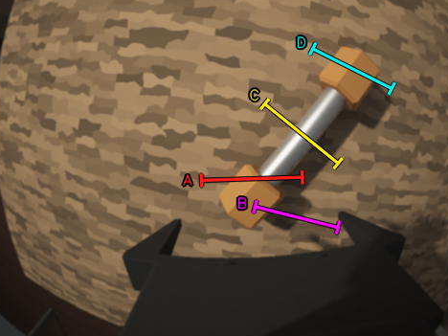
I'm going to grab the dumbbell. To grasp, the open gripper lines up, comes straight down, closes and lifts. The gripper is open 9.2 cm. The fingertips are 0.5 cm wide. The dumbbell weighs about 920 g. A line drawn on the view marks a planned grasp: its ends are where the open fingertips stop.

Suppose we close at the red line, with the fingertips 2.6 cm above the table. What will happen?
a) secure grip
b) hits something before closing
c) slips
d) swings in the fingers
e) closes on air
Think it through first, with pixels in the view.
Open fingertips: [201, 180] and [302, 177]
Way in: clear.
The fingers overlap it by 1.6 cm from their tips.
They meet a corner or a slope.
That's too steep for friction to hold.
Answer: c
